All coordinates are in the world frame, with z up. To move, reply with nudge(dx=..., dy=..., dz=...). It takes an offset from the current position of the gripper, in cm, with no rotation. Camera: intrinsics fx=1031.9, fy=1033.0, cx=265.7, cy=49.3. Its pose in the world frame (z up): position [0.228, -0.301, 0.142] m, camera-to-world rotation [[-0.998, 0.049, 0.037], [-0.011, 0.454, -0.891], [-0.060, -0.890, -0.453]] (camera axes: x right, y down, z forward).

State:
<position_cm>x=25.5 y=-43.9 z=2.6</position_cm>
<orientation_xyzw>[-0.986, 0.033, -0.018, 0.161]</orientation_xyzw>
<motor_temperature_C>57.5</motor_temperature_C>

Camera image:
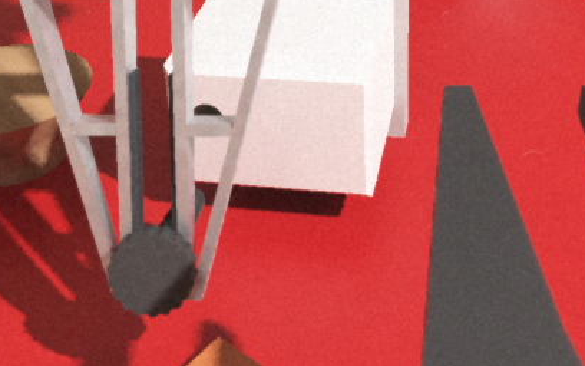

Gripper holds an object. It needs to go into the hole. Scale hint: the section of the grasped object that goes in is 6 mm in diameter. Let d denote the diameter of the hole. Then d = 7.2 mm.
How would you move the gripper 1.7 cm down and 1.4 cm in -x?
nudge(dx=-1.4, dy=0.0, dz=-1.7)
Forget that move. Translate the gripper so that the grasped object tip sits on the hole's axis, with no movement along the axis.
nudge(dx=-0.1, dy=0.0, dz=1.3)
